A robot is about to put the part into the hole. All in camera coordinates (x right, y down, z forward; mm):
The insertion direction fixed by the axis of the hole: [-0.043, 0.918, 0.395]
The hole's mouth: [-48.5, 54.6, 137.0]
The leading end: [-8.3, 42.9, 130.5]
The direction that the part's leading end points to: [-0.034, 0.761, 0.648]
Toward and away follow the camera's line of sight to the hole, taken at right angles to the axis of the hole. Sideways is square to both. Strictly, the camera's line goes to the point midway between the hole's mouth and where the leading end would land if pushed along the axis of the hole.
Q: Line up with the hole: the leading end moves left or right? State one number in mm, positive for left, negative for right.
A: 38.2
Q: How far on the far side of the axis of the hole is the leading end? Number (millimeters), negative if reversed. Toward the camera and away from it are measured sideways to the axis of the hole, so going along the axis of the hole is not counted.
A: -10.3
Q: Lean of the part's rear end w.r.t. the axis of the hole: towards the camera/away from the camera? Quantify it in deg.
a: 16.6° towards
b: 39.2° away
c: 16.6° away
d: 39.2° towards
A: a
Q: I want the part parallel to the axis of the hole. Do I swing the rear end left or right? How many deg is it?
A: right, 4.3°
